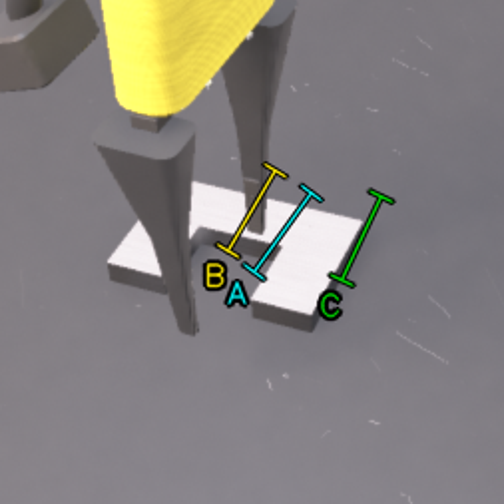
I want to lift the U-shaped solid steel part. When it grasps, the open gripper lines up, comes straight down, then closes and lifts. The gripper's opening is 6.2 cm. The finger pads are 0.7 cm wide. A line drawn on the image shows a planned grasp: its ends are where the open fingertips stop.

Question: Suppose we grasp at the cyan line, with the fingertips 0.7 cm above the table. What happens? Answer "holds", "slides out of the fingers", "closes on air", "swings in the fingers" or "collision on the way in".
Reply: holds
